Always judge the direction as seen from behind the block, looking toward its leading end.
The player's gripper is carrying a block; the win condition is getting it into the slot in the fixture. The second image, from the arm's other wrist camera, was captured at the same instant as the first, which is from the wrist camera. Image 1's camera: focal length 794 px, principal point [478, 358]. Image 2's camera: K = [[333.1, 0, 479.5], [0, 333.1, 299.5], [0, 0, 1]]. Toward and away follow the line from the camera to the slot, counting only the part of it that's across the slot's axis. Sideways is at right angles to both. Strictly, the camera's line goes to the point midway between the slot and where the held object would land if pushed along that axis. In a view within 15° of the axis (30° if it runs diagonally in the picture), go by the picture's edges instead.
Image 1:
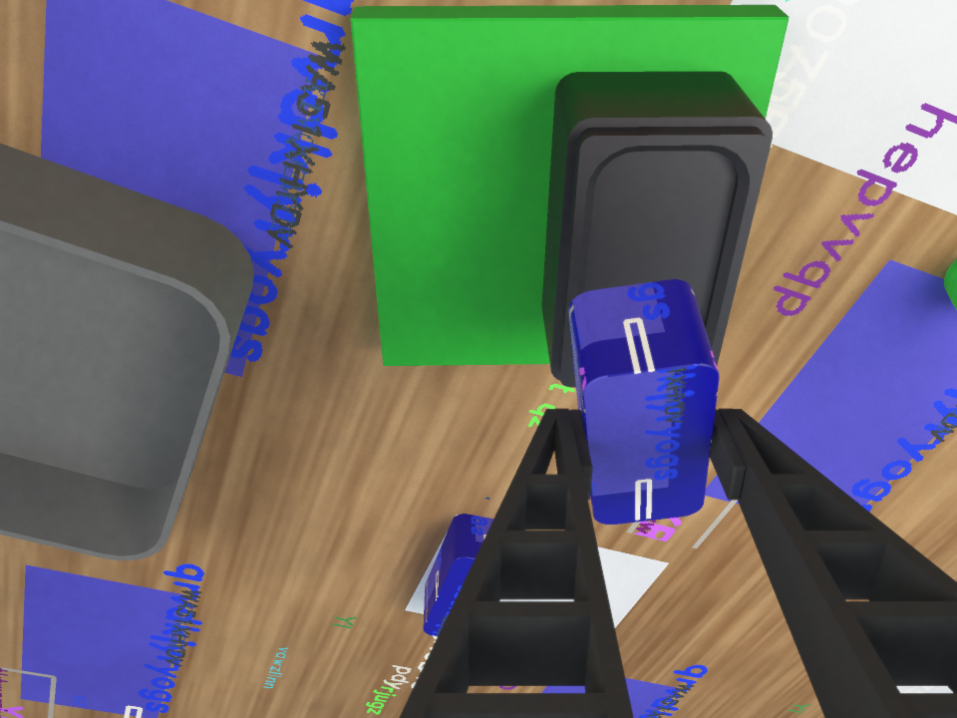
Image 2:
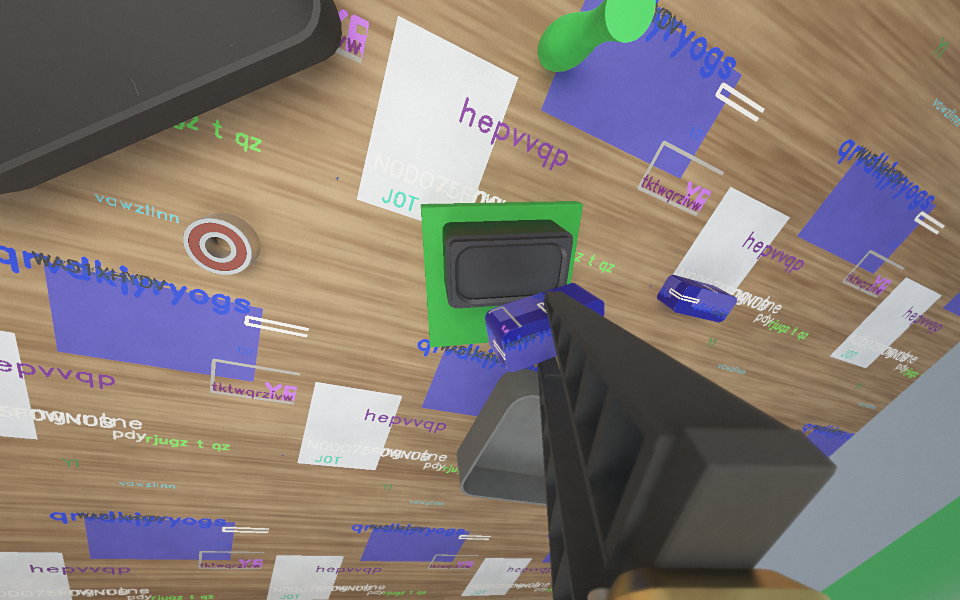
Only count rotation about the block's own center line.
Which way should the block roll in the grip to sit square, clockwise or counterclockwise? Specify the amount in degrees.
Clockwise, 9°
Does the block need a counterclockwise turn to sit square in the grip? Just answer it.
No
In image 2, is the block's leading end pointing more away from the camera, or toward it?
Away
